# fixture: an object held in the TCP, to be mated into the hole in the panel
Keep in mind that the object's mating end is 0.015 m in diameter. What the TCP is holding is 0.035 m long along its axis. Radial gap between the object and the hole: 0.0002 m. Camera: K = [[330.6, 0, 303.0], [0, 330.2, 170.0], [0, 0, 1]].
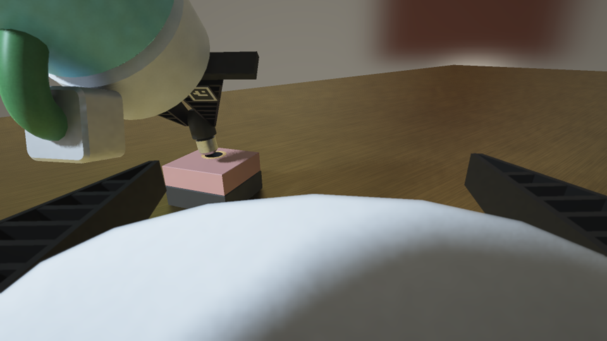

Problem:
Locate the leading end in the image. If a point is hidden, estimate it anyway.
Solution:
(209, 152)
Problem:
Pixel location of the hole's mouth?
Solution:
(213, 154)
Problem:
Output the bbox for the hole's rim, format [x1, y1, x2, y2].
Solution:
[204, 151, 222, 157]
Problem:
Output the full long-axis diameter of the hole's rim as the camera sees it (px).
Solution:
18 px
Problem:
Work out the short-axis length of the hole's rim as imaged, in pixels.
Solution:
5 px
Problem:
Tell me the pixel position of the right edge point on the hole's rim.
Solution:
(222, 153)
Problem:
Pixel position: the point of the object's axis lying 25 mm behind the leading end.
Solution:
(200, 121)
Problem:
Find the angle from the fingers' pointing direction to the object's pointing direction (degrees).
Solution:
50 deg
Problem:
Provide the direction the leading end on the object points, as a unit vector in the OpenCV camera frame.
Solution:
[0.16, 0.92, 0.36]
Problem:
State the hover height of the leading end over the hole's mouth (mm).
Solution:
9.7 mm
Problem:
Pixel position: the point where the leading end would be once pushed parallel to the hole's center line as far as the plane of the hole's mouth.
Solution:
(210, 164)
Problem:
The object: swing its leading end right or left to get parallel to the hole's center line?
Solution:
Left
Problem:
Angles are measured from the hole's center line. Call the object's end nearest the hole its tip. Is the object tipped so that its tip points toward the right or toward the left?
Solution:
Its tip points toward the right.
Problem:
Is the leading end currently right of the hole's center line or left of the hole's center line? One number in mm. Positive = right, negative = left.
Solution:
-3.5
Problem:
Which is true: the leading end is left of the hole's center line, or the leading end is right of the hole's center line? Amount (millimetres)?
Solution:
Left, 3.5 mm
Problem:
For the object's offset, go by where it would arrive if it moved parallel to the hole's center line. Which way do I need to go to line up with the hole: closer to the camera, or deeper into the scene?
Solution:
Deeper into the scene.
